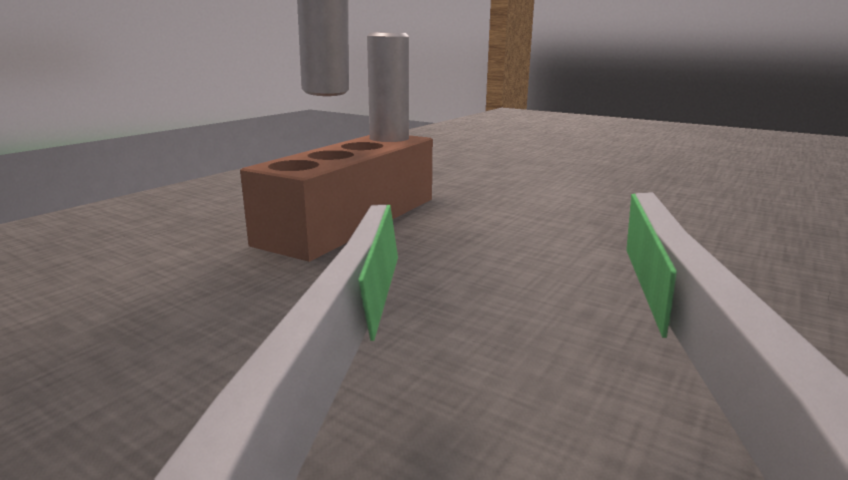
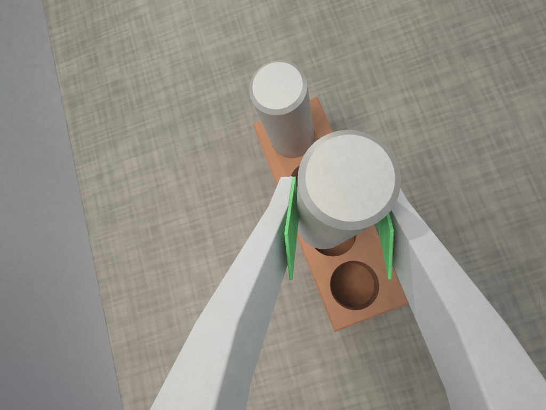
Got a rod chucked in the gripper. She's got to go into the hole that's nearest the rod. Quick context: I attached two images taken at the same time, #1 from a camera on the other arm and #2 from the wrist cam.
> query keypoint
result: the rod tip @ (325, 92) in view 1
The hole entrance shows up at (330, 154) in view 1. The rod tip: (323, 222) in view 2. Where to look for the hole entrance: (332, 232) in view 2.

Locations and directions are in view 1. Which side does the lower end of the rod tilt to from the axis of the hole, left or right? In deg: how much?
left, 1 degree

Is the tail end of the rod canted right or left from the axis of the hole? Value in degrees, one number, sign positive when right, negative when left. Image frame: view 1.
1

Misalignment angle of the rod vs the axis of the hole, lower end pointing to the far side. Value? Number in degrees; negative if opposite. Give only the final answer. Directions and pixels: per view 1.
6

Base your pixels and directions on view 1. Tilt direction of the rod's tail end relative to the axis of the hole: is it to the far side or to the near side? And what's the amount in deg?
near side, 6 degrees

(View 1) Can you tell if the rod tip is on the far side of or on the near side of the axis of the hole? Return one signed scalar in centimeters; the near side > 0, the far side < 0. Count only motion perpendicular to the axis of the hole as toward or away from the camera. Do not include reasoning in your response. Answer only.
-0.43
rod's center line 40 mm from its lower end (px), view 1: (323, 17)
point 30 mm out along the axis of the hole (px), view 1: (328, 103)
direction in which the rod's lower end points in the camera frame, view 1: [-0.05, 0.90, 0.44]
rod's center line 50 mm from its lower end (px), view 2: (332, 206)
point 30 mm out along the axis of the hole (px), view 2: (332, 225)
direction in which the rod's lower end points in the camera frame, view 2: [0.05, 0.16, 0.99]
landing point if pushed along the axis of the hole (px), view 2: (325, 230)
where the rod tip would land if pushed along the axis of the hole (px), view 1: (328, 153)

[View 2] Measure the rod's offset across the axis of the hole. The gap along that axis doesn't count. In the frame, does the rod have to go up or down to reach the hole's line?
It has to go down in the frame.
